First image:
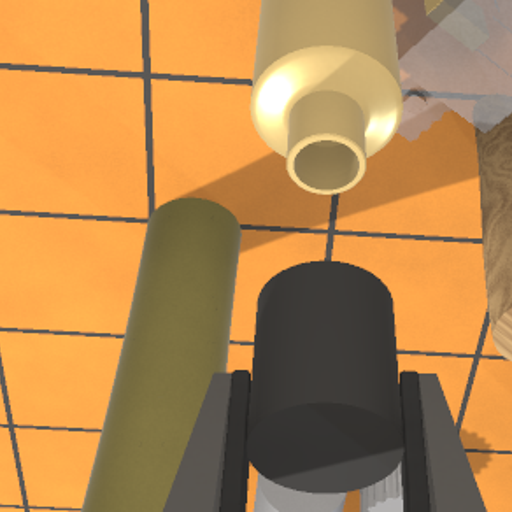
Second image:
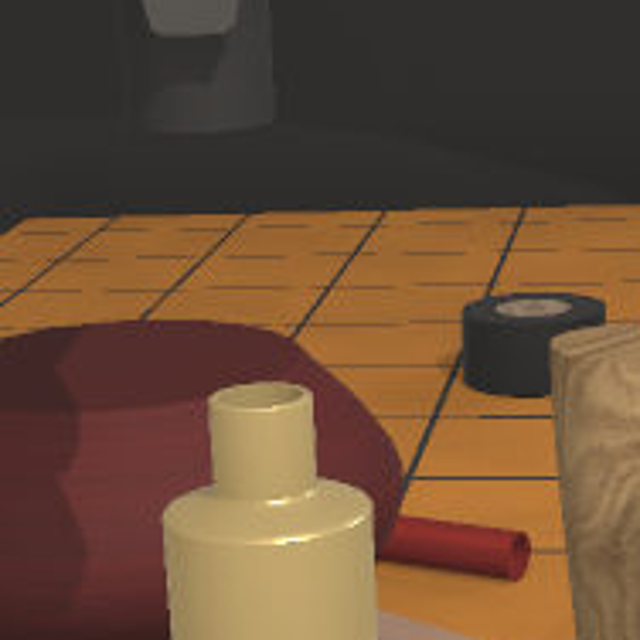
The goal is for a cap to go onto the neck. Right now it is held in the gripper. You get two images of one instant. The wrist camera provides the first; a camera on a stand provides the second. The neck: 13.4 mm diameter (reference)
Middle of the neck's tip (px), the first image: (326, 165)
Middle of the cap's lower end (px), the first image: (325, 306)
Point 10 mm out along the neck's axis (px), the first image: (326, 207)
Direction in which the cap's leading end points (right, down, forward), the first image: [0.01, -0.58, 0.81]
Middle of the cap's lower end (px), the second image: (200, 124)
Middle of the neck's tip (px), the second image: (260, 395)
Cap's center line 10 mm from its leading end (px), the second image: (195, 40)
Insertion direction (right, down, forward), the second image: [0.05, 0.93, 0.36]
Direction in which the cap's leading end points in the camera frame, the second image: [0.05, 0.93, 0.36]
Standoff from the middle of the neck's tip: 34.5 mm
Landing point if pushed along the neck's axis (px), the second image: (219, 397)
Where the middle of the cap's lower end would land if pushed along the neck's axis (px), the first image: (325, 141)
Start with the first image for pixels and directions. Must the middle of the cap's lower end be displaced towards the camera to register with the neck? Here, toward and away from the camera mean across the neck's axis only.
No
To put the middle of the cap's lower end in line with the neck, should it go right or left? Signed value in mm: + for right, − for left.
0.2
